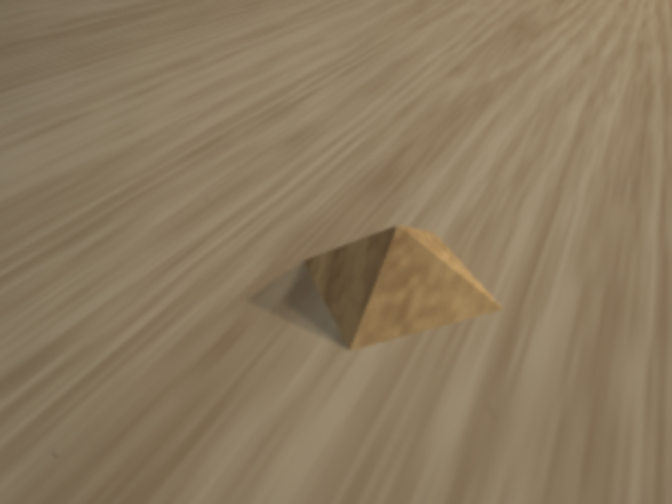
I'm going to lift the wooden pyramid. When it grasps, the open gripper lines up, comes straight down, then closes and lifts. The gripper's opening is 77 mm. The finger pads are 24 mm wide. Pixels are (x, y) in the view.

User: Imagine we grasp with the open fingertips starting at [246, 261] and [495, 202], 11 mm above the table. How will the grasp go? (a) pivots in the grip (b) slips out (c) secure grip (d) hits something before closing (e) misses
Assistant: b
